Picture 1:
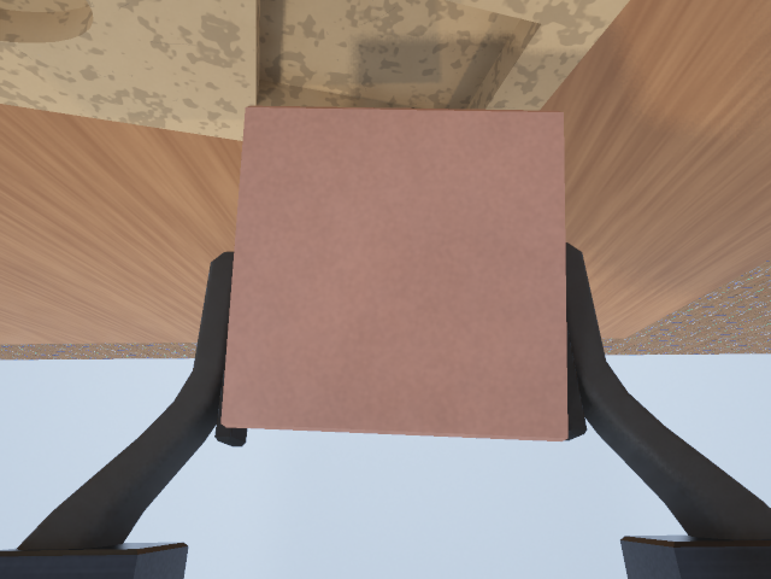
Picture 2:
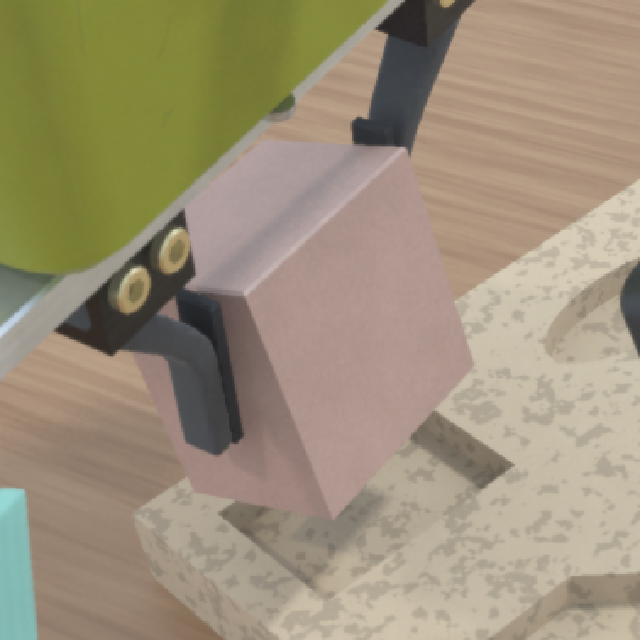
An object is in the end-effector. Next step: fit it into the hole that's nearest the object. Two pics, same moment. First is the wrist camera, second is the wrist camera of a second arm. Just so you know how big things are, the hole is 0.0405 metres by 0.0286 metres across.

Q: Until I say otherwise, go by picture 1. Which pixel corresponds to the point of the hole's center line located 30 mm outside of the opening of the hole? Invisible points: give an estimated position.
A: (382, 235)
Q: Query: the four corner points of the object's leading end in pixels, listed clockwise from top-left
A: (250, 105), (558, 110), (509, 185), (297, 180)
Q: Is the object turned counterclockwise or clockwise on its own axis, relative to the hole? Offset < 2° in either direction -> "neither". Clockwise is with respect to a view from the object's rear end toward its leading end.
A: Counterclockwise
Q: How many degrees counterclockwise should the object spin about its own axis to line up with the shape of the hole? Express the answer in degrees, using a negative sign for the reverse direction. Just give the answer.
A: -16.3
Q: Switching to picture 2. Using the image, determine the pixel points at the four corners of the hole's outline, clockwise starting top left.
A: (217, 513), (402, 388), (515, 464), (326, 601)
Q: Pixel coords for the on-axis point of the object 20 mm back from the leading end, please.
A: (297, 324)
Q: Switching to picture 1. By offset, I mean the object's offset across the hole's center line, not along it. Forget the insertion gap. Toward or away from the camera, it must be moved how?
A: Toward the camera
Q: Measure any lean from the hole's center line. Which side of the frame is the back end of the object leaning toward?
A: Left
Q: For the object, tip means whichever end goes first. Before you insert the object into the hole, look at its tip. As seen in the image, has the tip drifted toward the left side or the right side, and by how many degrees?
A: The right side, 2.1 degrees
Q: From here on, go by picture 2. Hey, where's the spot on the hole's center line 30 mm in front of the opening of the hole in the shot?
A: (338, 350)
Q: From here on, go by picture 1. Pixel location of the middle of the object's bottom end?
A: (402, 152)
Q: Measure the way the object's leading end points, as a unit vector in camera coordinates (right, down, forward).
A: [0.04, -0.99, 0.13]
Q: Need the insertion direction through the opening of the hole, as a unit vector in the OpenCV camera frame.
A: [0.00, -0.94, 0.33]
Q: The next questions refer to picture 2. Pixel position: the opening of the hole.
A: (366, 489)
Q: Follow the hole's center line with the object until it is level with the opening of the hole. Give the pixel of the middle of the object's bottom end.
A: (352, 498)
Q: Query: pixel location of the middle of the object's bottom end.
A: (337, 430)
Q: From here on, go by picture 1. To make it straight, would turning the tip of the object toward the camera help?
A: No
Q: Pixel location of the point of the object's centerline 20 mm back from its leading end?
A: (398, 280)
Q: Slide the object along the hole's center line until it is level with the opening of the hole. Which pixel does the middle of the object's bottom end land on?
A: (401, 74)
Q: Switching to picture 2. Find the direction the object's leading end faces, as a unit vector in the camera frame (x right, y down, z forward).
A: [0.25, 0.77, 0.59]
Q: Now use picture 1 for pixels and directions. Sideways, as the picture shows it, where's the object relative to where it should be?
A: Too far right
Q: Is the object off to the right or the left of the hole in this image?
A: The right
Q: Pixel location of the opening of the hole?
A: (383, 70)
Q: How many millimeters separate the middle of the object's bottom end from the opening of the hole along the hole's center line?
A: 15.4 mm
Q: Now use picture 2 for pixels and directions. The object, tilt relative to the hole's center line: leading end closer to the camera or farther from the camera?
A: Closer
